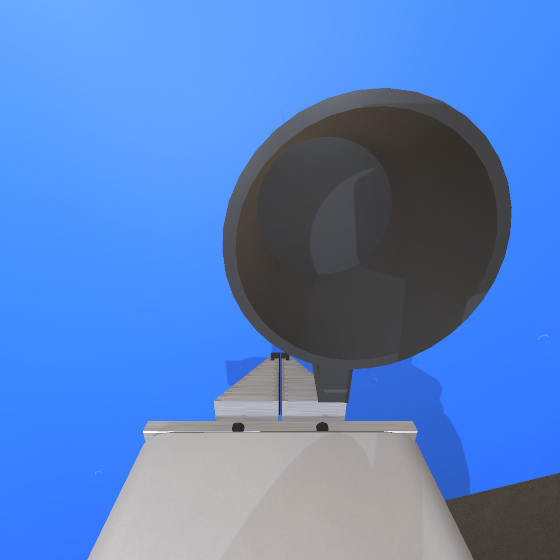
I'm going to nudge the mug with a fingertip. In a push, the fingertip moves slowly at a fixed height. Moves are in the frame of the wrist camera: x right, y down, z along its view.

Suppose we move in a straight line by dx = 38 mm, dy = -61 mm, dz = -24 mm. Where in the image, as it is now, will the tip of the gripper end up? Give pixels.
(355, 258)

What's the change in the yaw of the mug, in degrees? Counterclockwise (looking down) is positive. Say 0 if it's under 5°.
42
